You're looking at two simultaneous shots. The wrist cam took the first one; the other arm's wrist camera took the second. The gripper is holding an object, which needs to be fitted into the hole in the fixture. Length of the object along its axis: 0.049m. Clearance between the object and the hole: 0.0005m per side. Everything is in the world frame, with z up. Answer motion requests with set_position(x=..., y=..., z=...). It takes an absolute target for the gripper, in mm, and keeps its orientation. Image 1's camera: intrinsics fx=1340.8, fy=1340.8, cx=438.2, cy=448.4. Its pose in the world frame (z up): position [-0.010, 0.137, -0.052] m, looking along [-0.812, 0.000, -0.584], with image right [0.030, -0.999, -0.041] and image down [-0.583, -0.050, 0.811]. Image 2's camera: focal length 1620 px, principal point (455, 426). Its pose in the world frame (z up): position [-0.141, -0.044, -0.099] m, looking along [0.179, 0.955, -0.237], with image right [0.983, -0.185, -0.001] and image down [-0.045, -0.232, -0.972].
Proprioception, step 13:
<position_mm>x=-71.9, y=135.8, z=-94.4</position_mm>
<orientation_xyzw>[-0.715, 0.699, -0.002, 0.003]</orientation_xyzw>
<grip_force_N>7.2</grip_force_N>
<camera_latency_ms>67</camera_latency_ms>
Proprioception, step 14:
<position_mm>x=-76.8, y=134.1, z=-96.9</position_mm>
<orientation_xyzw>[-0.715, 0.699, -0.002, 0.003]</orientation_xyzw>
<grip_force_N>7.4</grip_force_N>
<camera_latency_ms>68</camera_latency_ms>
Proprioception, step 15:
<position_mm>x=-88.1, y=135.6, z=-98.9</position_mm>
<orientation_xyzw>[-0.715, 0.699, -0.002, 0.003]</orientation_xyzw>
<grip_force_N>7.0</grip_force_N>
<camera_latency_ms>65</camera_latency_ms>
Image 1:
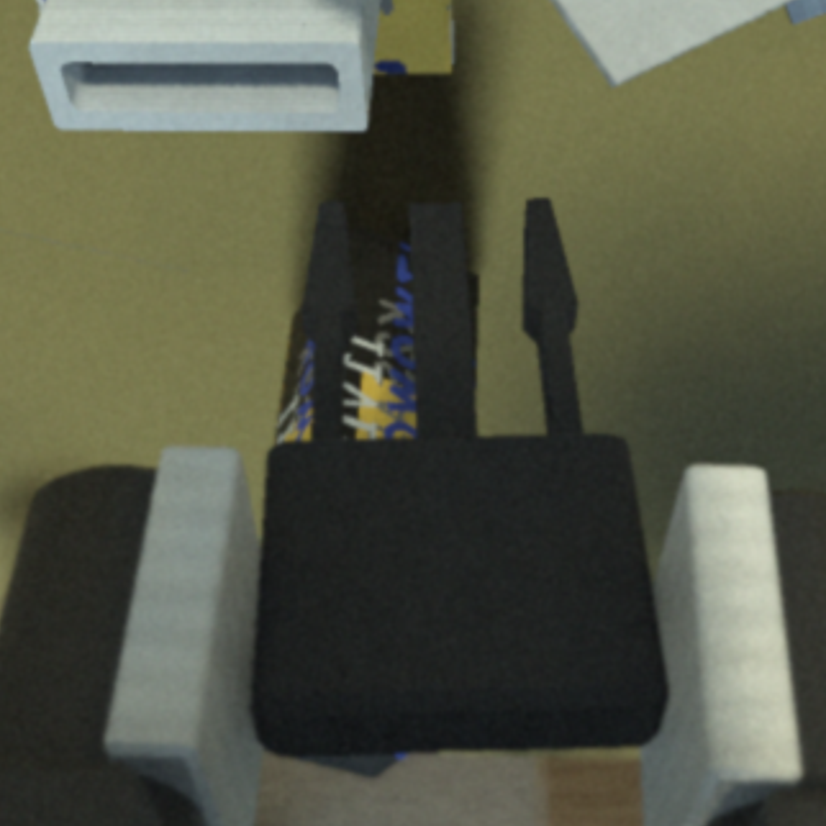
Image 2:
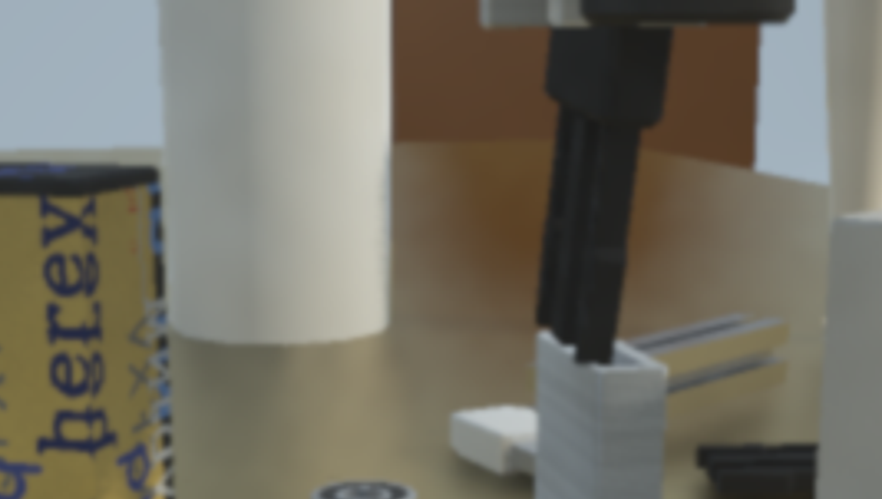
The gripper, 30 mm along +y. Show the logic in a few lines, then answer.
Now at x=-88.1, y=135.6, z=-98.9
Move by x=0.0, y=30.0, z=0.0
x: -88.1 + 0.0 = -88.1
y: 135.6 + 30.0 = 165.6
z: -98.9 + 0.0 = -98.9
=> set_position(x=-88.1, y=165.6, z=-98.9)
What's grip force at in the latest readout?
7.0 N
